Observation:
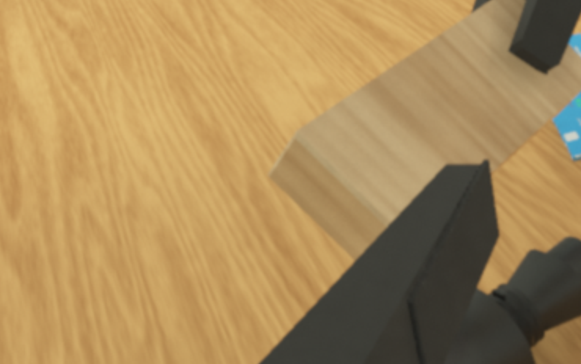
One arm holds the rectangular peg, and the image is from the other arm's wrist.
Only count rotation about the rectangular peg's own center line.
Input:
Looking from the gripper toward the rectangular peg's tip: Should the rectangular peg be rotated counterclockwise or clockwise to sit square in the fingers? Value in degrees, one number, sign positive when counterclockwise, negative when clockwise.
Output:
11
